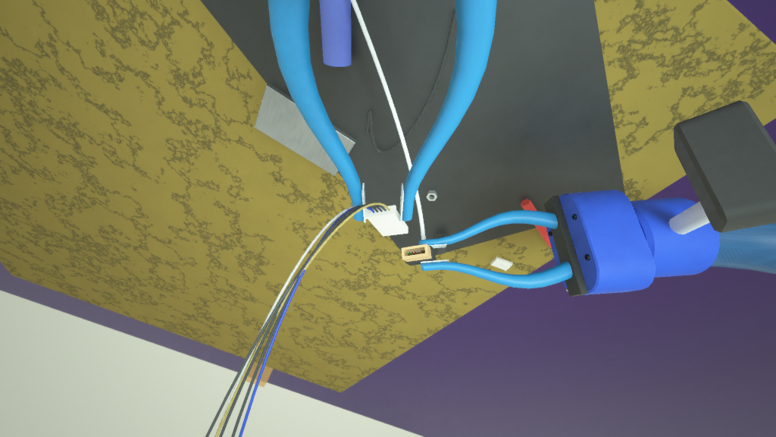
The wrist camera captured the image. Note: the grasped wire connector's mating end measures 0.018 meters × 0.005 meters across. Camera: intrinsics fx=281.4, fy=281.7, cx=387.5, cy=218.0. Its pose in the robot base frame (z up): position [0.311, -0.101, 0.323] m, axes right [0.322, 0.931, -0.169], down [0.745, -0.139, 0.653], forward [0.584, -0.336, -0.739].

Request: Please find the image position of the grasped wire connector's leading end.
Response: [395, 231]
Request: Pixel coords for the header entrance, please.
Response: [414, 251]
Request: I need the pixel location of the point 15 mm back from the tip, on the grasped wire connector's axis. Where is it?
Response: [387, 221]
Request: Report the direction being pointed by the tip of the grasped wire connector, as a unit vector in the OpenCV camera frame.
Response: [0.36, 0.47, 0.81]
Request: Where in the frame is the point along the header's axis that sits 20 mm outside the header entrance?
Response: [407, 246]
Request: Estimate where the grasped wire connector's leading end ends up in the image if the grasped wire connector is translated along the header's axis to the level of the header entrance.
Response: [418, 250]
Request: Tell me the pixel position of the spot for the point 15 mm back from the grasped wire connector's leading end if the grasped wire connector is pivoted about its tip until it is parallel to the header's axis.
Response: [387, 225]
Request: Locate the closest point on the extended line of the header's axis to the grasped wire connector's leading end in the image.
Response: [390, 233]
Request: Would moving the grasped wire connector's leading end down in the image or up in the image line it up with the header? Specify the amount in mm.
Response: 0.6 mm down
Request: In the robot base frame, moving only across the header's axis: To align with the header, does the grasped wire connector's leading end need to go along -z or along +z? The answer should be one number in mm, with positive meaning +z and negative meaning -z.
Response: 0.4
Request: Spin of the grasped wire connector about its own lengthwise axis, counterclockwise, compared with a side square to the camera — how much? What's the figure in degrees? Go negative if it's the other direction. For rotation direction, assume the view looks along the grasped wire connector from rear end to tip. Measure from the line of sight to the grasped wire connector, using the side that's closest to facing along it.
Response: -35.6
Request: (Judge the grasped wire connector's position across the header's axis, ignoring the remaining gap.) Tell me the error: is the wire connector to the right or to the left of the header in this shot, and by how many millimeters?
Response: To the right, 3.6 millimeters
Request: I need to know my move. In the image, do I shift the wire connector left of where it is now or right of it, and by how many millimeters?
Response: Left of it, 3.6 mm
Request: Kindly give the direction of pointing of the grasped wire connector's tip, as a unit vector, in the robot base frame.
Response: [0.94, 0.00, -0.35]
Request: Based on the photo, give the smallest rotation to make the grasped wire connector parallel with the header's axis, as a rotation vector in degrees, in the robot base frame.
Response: [0, 10, 0]
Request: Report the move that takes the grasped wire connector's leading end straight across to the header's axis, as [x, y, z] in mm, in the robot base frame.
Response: [0.3, -3.7, 0.4]
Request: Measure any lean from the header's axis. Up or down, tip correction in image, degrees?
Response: Up 9.5°
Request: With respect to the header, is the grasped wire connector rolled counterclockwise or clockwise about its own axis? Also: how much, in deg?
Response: 3.0 deg clockwise
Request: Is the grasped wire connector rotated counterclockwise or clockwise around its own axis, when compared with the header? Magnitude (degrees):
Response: 3.0 deg clockwise
